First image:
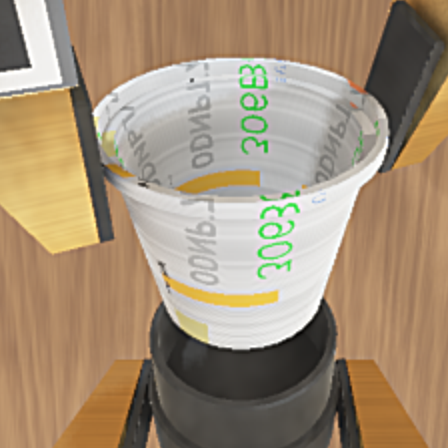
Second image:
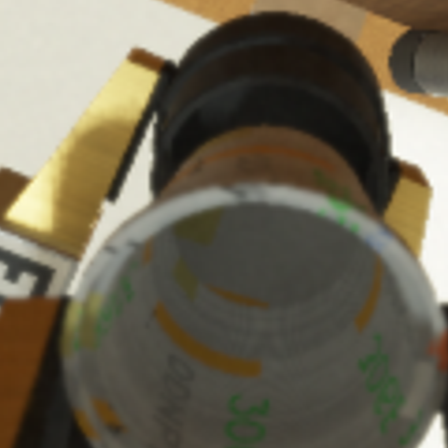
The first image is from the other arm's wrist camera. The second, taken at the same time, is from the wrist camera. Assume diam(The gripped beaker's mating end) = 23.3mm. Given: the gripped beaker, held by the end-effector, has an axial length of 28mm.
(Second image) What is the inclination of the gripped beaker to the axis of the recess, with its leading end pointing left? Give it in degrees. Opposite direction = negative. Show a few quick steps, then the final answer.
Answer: Leading end at (266, 220)
20 mm back along its center line: (259, 315)
If it were straight, that would be at (259, 315)
The difference has a component of 0.0 px right
At about 10.39 px/mm, that's 0.0 / 10.39 = 0.0 mm
Its tail end leans asin(0.0 / 20) = 0° that way
So: 0
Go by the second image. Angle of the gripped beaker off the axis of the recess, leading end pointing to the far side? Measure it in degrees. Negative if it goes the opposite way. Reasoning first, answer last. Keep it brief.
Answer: If it were straight, the gripped beaker would be seen about 27° from end-on
It's seen about 27° from end-on
Its tail end leans 27 - 27 = 0°
So: 0
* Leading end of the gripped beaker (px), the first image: (242, 284)
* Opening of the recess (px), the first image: (243, 325)
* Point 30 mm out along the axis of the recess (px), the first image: (240, 164)
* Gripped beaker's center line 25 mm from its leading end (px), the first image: (240, 136)
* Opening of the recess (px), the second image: (268, 187)
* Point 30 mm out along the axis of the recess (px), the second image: (258, 321)
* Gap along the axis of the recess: 9.0 mm
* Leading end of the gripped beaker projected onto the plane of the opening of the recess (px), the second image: (268, 187)
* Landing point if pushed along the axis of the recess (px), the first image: (243, 325)
